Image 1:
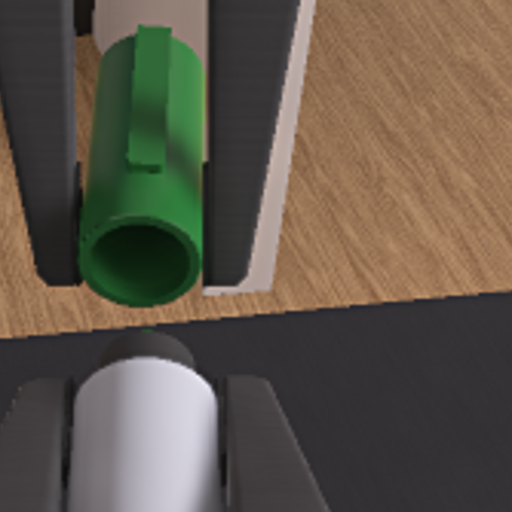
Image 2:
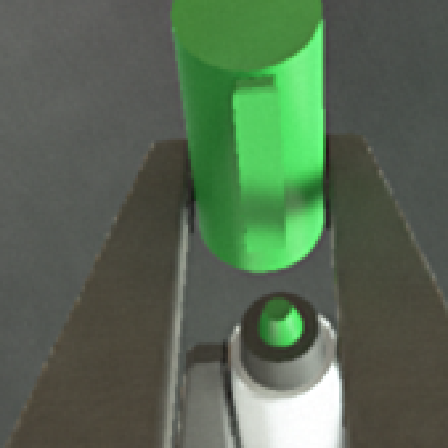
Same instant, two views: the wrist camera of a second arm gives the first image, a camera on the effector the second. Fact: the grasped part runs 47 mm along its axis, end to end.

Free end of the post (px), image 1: (146, 342)
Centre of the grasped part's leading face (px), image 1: (139, 263)
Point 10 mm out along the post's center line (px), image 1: (147, 295)
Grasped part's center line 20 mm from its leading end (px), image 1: (144, 178)
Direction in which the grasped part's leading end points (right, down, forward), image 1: [-0.02, 0.64, -0.77]
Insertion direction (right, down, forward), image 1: [0.01, 0.60, -0.80]
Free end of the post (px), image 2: (278, 309)
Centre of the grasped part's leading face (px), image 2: (261, 217)
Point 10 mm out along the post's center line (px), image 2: (274, 274)
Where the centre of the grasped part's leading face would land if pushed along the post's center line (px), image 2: (270, 293)
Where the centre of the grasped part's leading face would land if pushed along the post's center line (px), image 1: (137, 359)
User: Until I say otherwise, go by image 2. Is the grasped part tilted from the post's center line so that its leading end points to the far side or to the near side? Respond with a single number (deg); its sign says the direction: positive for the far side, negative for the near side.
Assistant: +3.1
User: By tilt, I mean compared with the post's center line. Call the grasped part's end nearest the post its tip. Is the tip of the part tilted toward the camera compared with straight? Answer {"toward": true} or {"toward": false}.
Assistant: {"toward": false}
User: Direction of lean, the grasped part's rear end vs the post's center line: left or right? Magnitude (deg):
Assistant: 1.4° right
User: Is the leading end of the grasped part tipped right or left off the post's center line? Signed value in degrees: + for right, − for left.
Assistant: -1.4
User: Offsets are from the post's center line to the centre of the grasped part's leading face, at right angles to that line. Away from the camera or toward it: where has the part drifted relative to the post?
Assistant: Away from it
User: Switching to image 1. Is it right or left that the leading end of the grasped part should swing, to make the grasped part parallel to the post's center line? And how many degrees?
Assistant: 1.6° right
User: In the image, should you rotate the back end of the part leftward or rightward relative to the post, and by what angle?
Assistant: Leftward, 1.6°
